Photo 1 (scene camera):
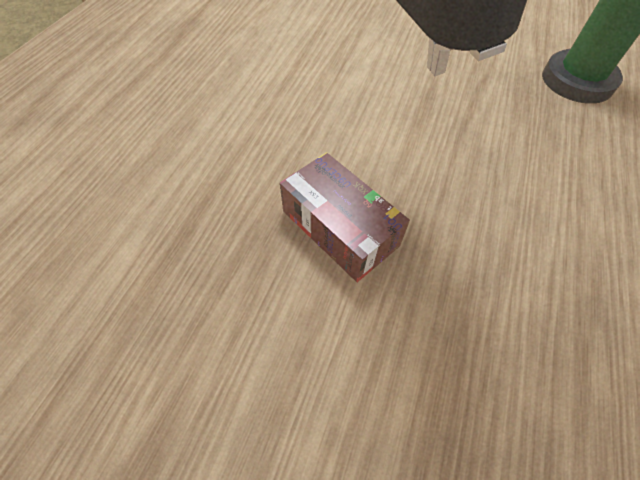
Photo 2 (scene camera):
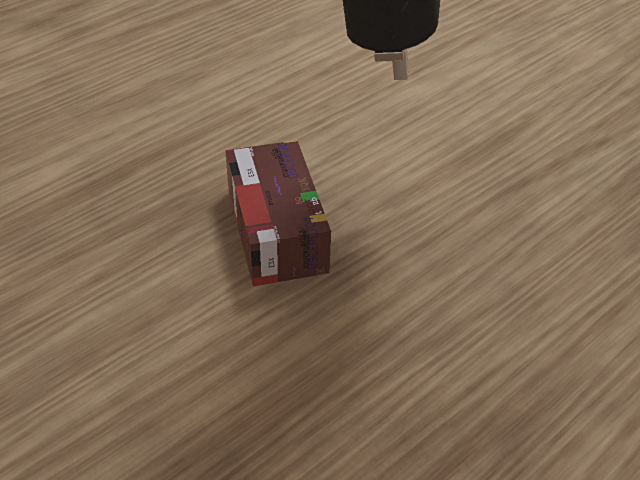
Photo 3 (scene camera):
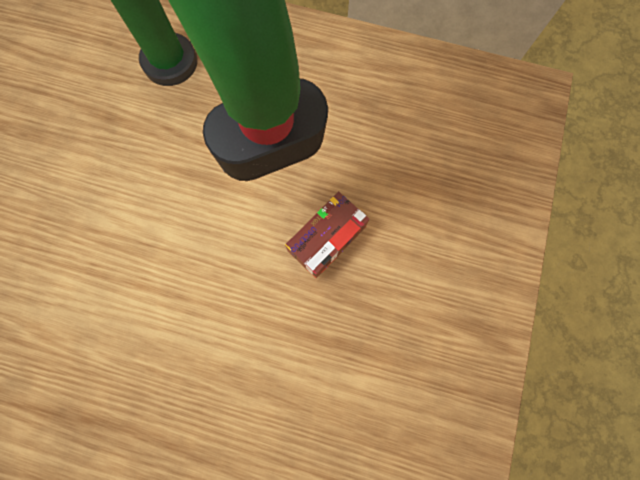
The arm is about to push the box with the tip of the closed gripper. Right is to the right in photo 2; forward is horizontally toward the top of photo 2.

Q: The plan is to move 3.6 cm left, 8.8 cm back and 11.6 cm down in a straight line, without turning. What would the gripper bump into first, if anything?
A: Nothing
